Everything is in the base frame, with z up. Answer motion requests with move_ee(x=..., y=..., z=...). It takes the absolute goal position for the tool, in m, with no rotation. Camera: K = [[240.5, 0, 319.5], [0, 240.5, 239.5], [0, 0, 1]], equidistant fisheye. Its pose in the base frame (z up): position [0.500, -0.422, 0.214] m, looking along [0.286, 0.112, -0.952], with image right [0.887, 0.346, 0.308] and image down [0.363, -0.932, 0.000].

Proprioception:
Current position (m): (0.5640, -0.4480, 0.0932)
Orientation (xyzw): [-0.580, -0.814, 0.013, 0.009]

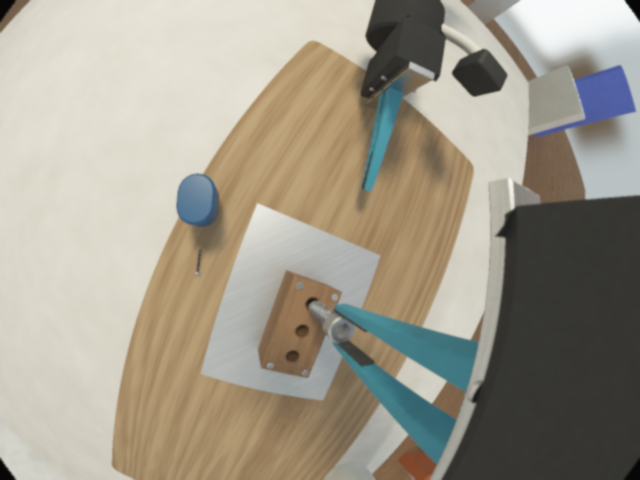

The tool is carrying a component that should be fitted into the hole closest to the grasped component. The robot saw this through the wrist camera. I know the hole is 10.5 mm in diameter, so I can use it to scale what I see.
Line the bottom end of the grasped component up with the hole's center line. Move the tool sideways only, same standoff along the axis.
move_ee(x=0.5639, y=-0.4480, z=0.0932)

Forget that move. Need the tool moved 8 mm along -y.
move_ee(x=0.5640, y=-0.4560, z=0.0932)
